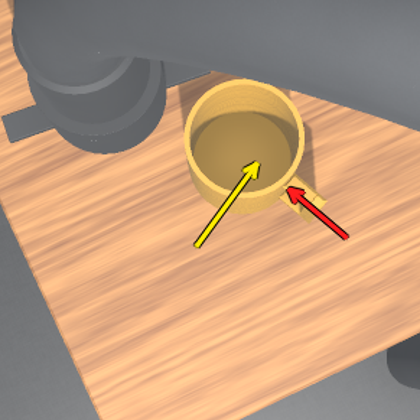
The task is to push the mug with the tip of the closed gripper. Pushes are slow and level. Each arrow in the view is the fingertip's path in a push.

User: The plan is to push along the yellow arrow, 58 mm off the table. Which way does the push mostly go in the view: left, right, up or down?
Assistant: up

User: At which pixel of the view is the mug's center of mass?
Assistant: [249, 157]

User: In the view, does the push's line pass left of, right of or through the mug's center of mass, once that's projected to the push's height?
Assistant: Right of it

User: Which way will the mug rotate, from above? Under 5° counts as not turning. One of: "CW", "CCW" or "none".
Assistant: CCW
